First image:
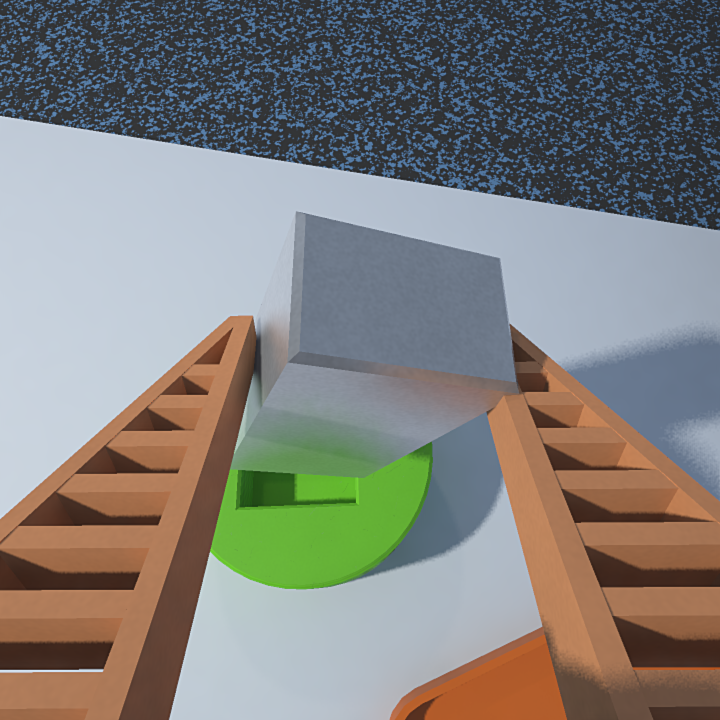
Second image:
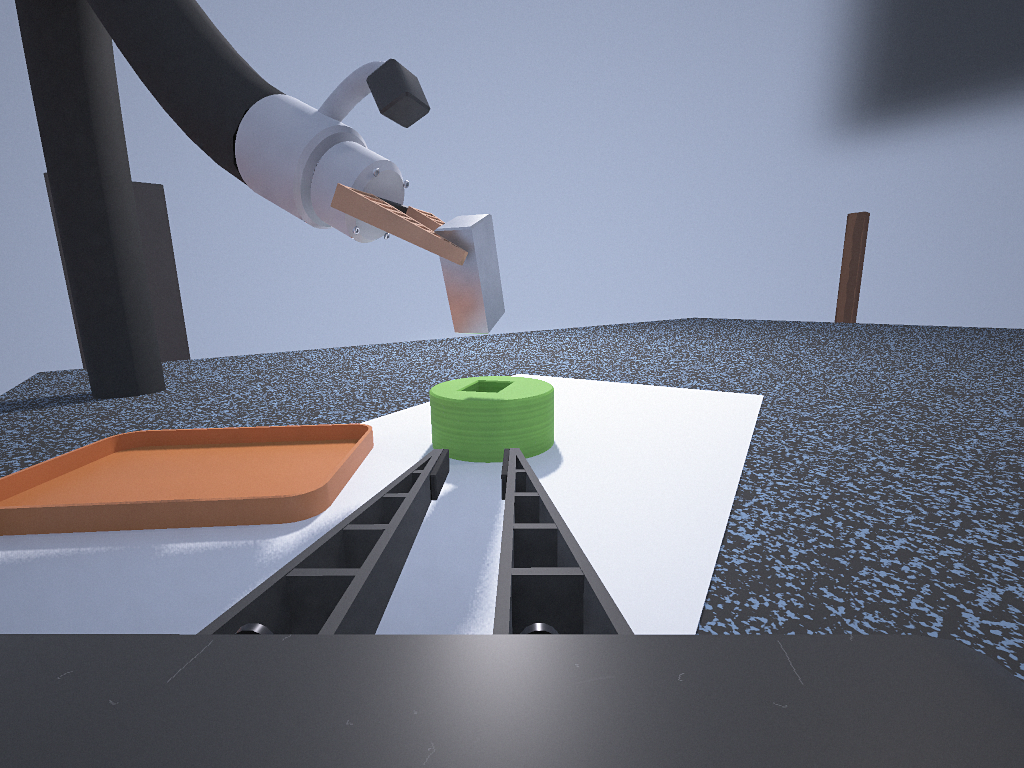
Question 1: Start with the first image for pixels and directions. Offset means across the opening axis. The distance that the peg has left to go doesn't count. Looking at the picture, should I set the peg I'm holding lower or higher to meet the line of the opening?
higher
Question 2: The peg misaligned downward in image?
Yes
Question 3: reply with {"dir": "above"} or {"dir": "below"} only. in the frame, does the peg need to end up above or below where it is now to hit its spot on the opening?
{"dir": "above"}
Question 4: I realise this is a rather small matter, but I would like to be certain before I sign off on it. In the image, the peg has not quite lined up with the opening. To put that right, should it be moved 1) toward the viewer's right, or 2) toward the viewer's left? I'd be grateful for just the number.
2
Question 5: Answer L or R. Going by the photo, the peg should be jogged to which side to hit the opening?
L
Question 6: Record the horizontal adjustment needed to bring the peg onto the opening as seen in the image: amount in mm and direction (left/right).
5.6 mm left
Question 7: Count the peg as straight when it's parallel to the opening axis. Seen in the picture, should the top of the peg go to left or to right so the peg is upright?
left
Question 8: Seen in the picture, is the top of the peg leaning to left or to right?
right
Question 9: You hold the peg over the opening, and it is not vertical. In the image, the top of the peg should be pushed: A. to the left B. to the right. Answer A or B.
A
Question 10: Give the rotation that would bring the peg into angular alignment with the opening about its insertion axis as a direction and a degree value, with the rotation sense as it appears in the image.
anticlockwise 1.8 deg
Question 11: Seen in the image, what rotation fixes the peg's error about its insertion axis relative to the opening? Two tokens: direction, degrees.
anticlockwise 1.8
